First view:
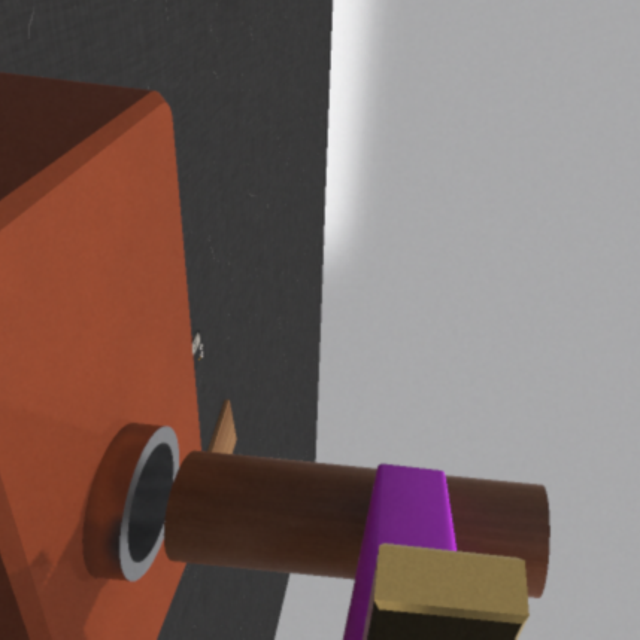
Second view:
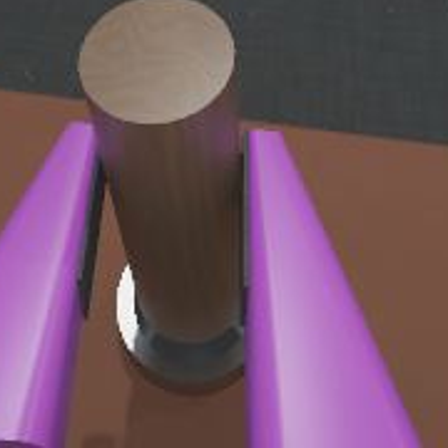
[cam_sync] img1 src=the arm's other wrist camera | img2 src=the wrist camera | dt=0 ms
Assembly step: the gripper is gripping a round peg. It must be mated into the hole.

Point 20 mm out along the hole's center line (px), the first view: [254, 511]
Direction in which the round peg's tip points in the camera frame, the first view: [-1.00, -0.09, 0.02]

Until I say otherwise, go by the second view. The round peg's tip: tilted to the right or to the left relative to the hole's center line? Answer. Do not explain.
Right

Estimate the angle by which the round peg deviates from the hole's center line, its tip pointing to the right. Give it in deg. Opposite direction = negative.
2
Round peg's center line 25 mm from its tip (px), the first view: [311, 517]
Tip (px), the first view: [185, 504]
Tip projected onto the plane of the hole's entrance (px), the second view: [193, 298]
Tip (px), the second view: [192, 283]
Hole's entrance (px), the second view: [193, 298]
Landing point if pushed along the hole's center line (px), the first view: [152, 501]
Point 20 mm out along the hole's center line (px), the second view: [190, 248]
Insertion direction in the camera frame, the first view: [-0.99, -0.11, -0.03]
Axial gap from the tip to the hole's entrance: 6.5 mm
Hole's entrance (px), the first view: [152, 501]
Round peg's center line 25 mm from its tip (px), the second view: [182, 218]
